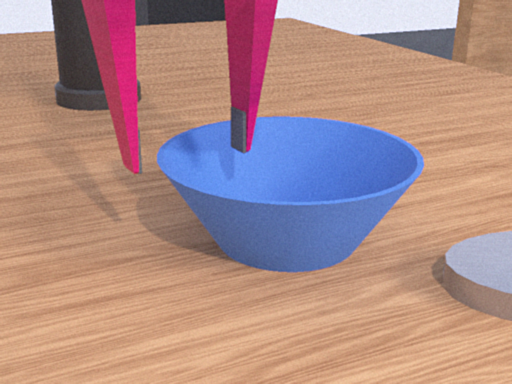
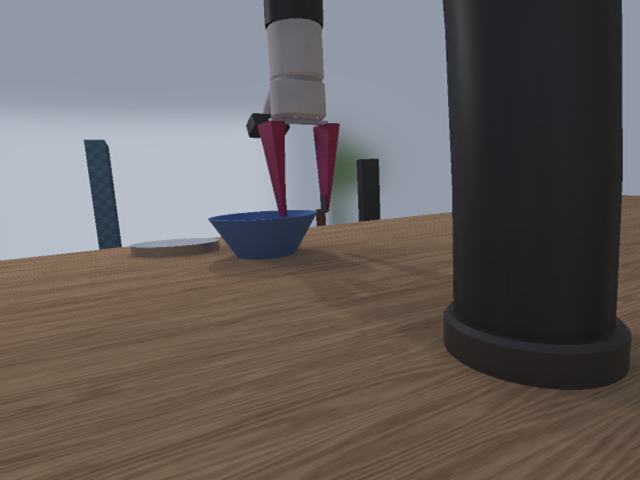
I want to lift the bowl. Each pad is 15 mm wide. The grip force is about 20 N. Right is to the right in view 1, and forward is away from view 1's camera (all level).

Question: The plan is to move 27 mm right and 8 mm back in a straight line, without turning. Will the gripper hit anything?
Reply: Yes
